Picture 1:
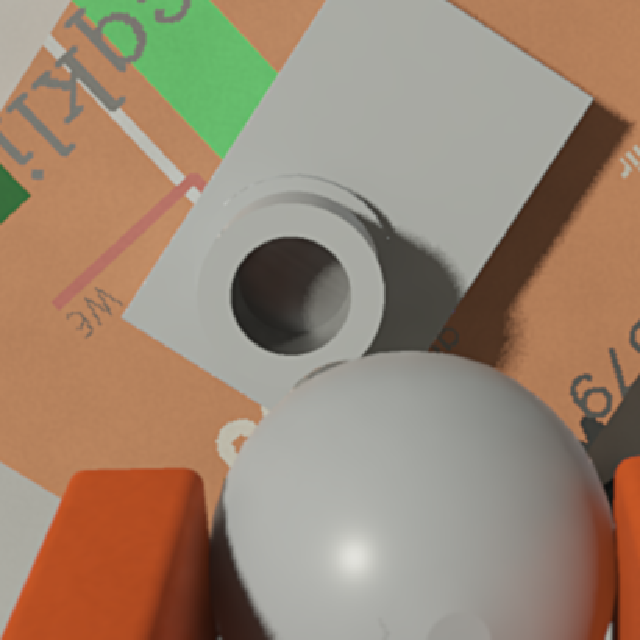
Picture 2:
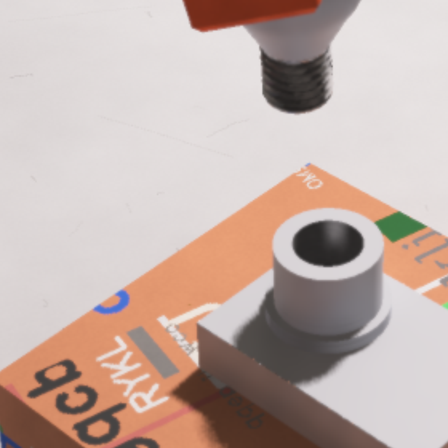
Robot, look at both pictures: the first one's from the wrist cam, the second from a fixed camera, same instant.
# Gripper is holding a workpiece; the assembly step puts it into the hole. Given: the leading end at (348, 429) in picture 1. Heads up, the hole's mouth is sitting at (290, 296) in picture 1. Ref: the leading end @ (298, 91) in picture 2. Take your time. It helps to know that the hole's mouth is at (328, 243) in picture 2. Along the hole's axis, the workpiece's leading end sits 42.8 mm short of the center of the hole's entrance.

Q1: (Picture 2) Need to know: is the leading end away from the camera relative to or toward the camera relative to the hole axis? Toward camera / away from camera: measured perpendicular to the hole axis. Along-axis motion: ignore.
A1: toward

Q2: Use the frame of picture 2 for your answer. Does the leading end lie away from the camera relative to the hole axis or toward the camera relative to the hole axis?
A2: toward

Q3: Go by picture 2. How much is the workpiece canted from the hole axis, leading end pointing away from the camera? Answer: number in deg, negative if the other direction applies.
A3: 8

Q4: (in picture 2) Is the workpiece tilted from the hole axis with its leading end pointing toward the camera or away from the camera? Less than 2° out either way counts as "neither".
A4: away

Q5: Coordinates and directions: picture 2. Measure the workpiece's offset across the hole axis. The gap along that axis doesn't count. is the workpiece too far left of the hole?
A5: yes

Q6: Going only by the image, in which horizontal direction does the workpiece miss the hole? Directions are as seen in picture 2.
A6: Leftward

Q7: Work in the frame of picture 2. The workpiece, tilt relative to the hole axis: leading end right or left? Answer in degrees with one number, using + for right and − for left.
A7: 1

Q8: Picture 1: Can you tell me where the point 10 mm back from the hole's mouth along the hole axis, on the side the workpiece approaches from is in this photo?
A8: (287, 311)

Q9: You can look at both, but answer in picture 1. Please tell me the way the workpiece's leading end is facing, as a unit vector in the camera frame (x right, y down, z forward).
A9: [-0.18, -0.08, 0.98]

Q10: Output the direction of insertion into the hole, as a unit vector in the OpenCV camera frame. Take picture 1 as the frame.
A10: [-0.04, -0.08, 1.00]

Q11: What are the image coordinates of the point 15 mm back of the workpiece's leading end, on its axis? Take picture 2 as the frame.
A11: (295, 32)

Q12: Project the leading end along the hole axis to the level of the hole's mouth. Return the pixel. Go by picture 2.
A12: (300, 262)

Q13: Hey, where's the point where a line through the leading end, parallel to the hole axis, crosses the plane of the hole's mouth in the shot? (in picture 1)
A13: (345, 332)
